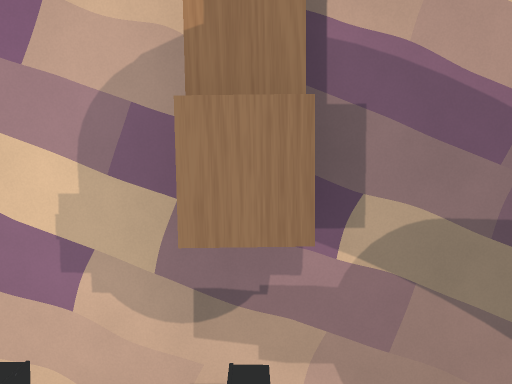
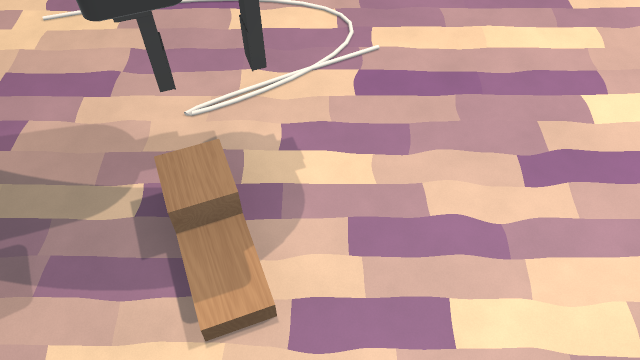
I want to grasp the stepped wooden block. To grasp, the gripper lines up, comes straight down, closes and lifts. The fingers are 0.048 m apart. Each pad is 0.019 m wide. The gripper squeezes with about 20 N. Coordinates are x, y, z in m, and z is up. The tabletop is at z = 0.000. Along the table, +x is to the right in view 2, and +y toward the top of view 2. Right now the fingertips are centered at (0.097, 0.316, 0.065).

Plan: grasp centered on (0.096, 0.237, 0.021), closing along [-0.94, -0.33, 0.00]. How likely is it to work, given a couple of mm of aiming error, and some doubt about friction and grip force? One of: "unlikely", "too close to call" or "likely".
likely
